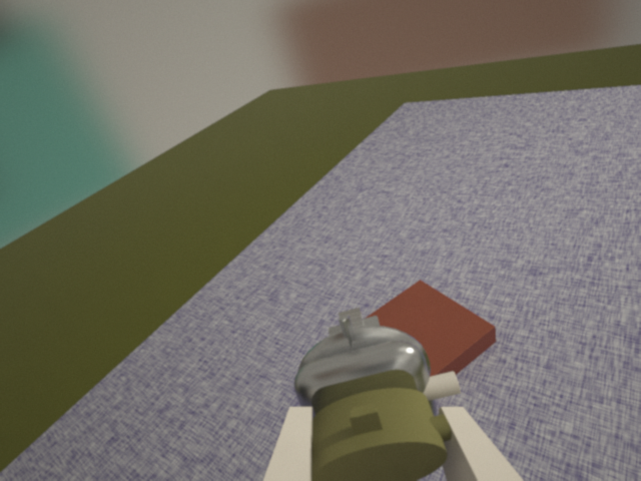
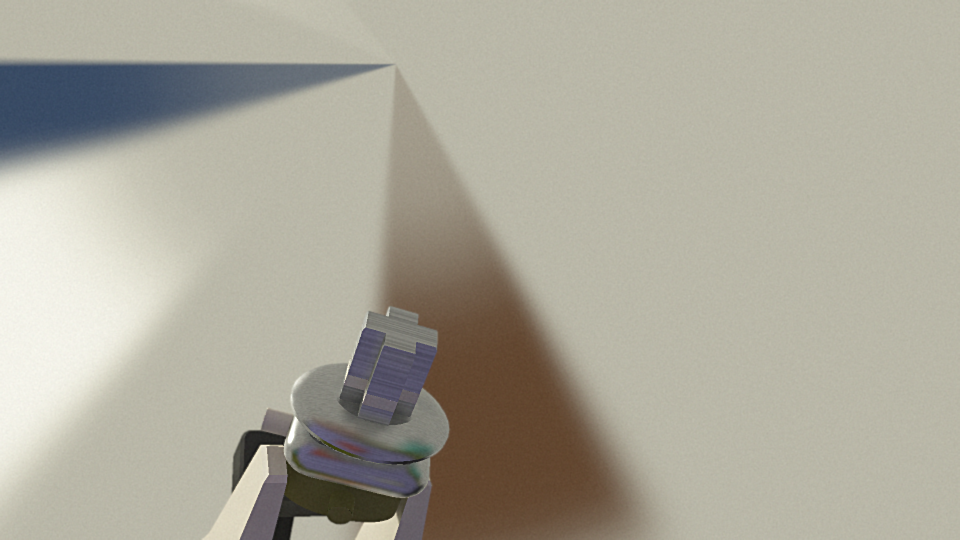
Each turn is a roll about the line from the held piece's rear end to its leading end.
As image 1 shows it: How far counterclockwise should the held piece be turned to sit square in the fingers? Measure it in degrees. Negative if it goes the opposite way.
-16
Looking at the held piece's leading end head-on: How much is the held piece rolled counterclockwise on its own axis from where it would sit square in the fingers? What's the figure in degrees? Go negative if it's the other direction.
-16
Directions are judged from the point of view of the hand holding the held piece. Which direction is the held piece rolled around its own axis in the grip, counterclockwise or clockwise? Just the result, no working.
Counterclockwise
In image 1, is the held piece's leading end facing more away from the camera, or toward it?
Away
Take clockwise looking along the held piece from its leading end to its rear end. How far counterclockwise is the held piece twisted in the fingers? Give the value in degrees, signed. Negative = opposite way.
-16
